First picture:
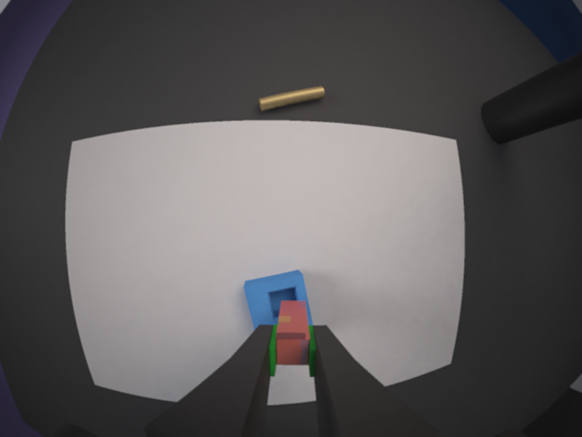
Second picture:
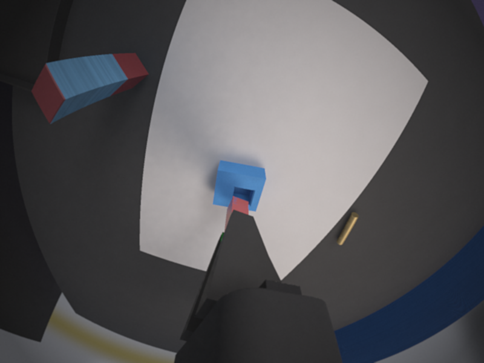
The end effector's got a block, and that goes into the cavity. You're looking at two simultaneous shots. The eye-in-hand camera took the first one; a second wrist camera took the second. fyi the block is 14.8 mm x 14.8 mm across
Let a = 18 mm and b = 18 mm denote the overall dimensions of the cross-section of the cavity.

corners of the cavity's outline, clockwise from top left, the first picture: [269, 293], [295, 287], [301, 312], [274, 318]
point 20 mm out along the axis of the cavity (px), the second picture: [241, 211]

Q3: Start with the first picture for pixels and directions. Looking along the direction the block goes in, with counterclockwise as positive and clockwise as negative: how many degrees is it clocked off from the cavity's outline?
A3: -12°

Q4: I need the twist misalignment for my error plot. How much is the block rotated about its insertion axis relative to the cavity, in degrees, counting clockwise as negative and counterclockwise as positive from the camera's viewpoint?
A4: -12°
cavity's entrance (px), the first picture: [285, 303]
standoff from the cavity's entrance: 8.5 mm
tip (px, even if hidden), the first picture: [293, 311]

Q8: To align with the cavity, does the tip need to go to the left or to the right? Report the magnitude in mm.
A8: left, 3.0 mm
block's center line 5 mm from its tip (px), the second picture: [237, 207]
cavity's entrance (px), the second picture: [242, 197]
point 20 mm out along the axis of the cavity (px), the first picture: [288, 313]
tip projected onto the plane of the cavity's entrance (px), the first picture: [291, 307]
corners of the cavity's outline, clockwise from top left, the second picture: [234, 187], [253, 191], [249, 205], [231, 202]

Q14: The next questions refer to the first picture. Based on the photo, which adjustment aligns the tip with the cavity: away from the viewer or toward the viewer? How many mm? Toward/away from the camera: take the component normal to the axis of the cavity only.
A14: toward, 4.0 mm

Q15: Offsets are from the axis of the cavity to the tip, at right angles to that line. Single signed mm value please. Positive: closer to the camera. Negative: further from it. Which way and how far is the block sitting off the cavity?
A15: -4.0
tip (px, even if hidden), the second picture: [237, 205]

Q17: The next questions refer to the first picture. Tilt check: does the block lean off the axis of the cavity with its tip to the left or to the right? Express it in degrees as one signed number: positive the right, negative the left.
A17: 8

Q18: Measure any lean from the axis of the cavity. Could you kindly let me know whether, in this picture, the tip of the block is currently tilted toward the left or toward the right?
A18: The tip is tilted toward the right.
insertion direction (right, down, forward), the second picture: [0.02, -0.55, 0.83]
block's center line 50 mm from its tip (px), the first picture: [292, 351]
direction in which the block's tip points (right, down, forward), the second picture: [0.01, -0.43, 0.90]
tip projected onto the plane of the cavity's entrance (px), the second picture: [237, 199]
